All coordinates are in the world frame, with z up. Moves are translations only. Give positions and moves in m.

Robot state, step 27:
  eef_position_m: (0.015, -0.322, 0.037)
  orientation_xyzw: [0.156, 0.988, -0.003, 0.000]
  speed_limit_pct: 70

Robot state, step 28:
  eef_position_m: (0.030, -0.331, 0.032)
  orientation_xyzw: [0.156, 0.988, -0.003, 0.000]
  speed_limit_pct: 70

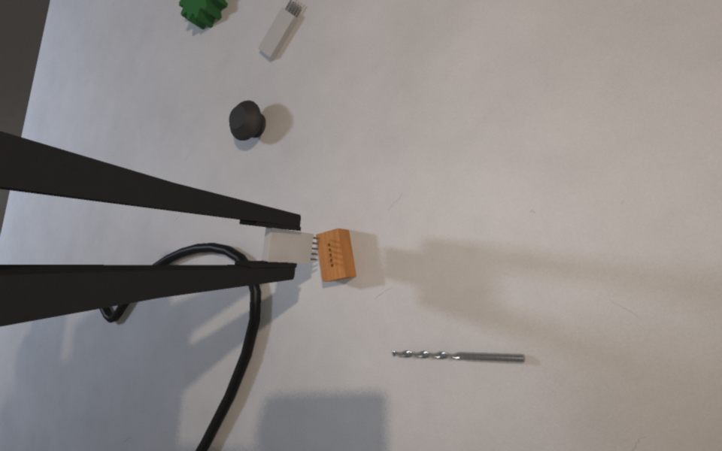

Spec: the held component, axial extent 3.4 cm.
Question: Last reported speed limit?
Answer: 70%

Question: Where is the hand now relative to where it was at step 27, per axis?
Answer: (0.015, -0.009, -0.005)

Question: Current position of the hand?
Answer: (0.030, -0.331, 0.032)

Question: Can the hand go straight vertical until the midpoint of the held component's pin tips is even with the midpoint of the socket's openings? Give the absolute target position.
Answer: (0.030, -0.331, 0.029)
